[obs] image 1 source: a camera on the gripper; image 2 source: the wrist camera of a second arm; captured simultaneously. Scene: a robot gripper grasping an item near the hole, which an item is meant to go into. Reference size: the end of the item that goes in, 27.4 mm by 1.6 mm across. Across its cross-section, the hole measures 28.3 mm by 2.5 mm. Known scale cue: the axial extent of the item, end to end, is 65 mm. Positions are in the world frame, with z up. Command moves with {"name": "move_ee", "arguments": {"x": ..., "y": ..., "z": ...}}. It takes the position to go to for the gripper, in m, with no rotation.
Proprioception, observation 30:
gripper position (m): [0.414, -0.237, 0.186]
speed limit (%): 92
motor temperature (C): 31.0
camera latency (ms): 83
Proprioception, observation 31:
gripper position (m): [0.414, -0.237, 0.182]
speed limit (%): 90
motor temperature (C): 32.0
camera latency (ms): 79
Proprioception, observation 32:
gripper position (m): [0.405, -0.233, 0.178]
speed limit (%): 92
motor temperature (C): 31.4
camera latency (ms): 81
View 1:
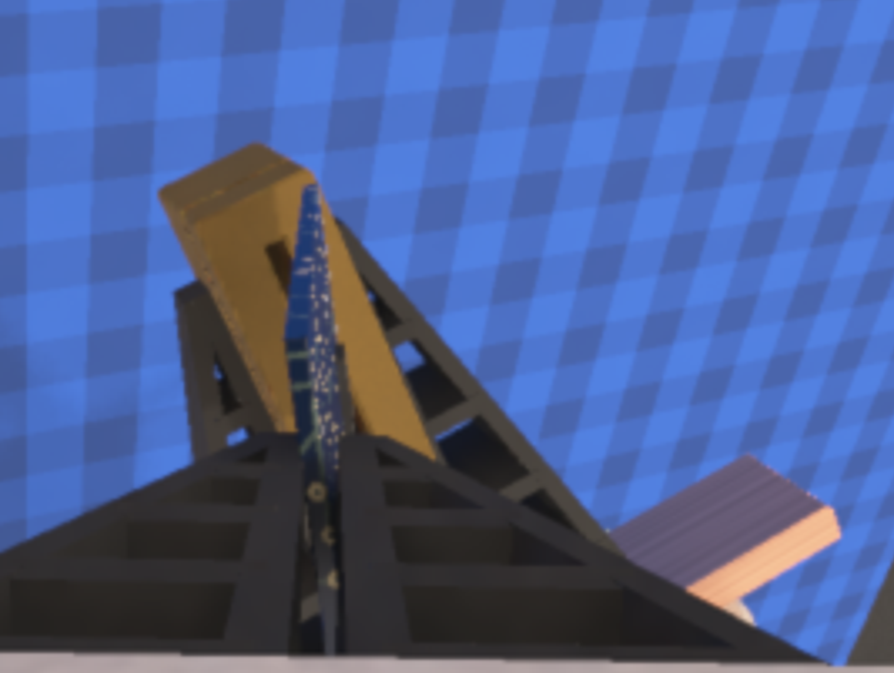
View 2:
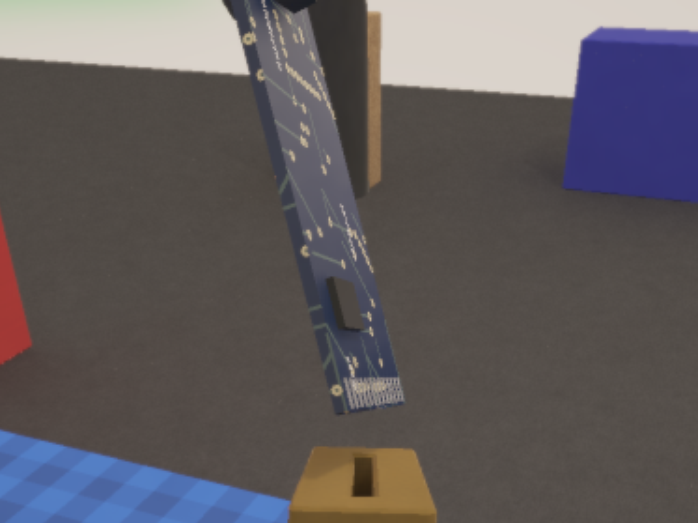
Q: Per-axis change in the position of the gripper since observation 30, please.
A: [-0.009, 0.004, -0.008]

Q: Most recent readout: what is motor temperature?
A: 31.4 C

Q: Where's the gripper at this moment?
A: [0.405, -0.233, 0.178]

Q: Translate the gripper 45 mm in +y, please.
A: {"name": "move_ee", "arguments": {"x": 0.405, "y": -0.188, "z": 0.178}}
